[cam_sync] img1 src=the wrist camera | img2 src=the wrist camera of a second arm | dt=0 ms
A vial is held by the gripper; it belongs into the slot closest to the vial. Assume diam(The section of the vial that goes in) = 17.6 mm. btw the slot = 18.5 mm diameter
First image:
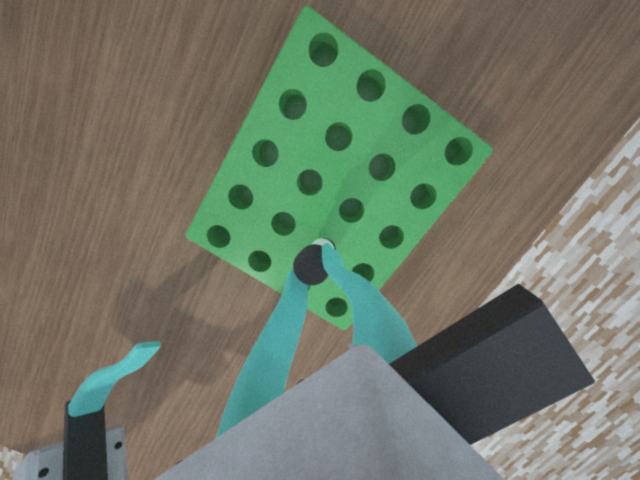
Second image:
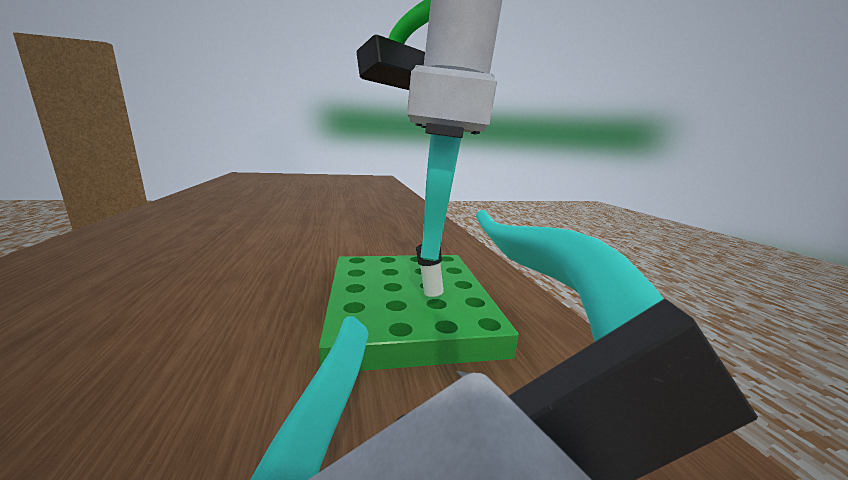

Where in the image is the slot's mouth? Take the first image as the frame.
[324, 249]
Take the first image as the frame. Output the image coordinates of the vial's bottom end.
[322, 250]
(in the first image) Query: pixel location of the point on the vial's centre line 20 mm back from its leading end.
[318, 257]
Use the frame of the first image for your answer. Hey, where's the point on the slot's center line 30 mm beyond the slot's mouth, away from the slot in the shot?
[323, 265]
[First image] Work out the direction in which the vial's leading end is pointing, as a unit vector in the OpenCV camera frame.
[0.15, -0.16, 0.98]
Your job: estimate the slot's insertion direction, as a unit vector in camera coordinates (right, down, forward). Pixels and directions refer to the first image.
[0.04, -0.29, 0.96]
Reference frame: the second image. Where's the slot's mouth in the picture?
[436, 303]
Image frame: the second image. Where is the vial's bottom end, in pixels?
[433, 292]
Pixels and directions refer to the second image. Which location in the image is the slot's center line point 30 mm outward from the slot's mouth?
[438, 273]
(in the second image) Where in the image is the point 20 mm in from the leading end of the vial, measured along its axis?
[431, 272]
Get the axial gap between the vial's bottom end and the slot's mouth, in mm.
10
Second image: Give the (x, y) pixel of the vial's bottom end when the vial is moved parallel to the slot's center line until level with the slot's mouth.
[433, 302]
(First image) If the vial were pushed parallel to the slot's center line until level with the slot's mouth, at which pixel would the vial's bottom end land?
[322, 245]
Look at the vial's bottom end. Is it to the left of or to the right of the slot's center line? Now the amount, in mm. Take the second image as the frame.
3 mm left
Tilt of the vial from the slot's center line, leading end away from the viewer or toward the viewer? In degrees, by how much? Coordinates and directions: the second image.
0.4° toward
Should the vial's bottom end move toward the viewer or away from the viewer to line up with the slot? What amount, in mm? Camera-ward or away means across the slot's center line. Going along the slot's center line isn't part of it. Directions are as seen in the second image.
1 mm toward
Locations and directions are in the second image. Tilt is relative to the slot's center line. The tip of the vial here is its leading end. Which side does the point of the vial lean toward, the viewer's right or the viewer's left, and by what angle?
The viewer's right, 10.1°
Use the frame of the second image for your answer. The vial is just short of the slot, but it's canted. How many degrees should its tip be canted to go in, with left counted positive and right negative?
+10.1°
